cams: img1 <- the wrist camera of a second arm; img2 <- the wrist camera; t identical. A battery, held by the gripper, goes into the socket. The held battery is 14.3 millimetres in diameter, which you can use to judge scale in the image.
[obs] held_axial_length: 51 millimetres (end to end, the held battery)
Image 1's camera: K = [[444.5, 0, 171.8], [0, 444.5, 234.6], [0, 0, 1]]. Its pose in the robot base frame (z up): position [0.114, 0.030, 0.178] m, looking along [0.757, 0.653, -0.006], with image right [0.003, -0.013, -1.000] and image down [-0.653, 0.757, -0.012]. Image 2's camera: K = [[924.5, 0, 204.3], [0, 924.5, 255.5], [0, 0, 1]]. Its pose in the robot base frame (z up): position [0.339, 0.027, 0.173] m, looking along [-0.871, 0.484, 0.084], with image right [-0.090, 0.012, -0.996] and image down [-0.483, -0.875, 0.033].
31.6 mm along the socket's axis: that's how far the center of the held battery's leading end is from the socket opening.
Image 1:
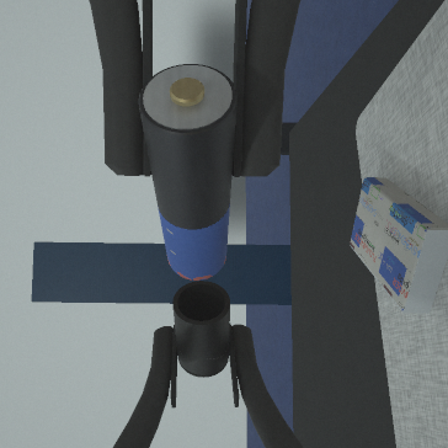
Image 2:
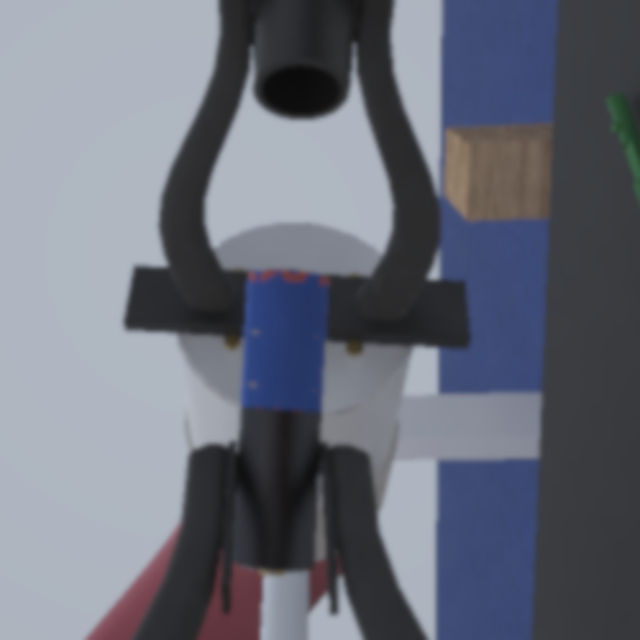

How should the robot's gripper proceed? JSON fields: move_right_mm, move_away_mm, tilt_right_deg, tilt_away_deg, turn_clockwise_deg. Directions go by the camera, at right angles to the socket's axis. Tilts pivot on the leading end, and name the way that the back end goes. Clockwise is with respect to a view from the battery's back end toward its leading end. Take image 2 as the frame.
{"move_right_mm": 0.5, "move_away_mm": -12.0, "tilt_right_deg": 0, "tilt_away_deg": -20, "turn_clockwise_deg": 0}

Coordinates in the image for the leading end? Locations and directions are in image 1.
(196, 253)

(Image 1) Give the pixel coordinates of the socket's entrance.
(201, 301)

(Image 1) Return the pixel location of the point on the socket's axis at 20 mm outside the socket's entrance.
(199, 254)

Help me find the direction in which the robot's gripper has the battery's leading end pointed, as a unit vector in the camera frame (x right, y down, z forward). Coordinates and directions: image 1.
[0.08, 0.49, 0.87]

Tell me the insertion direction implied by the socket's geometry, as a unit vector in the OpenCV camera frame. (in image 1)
[0.07, 0.76, 0.65]

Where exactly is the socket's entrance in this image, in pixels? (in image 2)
(300, 91)

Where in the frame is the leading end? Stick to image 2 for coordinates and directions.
(288, 274)

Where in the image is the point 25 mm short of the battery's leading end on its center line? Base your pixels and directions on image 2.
(280, 416)

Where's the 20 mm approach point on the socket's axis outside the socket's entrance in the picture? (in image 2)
(295, 182)

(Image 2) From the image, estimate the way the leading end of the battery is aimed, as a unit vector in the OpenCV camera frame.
[0.07, -0.99, 0.16]

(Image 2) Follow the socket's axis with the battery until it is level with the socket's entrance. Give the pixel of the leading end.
(296, 130)

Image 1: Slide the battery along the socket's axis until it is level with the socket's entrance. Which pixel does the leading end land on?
(200, 333)

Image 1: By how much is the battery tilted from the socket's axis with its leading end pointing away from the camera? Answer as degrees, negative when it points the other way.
19.5
